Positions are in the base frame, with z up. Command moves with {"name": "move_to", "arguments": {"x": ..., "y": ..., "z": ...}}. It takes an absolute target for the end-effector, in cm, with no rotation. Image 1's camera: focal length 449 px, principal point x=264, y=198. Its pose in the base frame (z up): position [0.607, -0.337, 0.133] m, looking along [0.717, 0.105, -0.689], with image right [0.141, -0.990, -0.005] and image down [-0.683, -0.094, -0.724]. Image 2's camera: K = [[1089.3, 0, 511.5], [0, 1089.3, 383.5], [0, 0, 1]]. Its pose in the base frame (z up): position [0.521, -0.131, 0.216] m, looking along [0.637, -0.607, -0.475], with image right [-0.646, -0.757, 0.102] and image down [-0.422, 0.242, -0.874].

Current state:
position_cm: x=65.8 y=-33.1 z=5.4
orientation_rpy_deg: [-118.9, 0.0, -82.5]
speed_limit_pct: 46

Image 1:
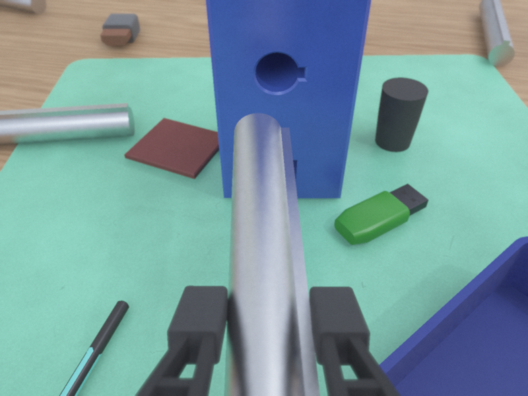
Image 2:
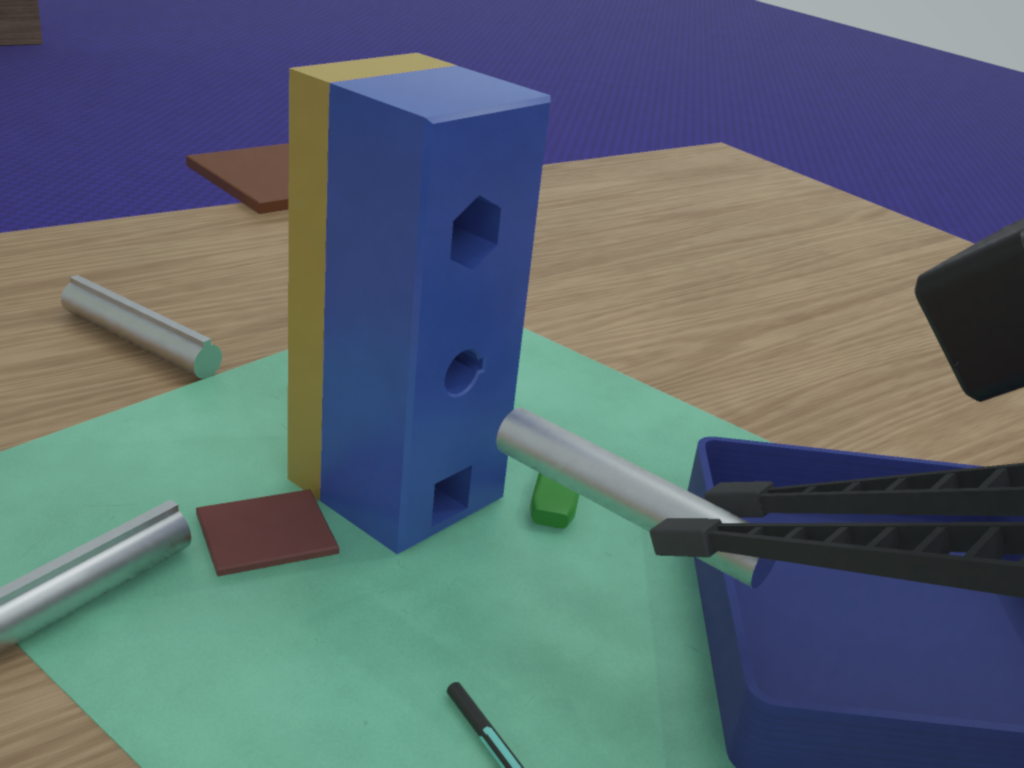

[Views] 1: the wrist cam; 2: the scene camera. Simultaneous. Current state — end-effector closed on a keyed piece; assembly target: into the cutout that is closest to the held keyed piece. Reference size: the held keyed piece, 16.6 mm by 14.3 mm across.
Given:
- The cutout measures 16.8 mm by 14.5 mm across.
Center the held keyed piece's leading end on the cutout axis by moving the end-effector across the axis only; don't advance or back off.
{"name": "move_to", "arguments": {"x": 65.9, "y": -33.7, "z": 5.9}}
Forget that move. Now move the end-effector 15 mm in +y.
{"name": "move_to", "arguments": {"x": 65.8, "y": -31.6, "z": 5.4}}
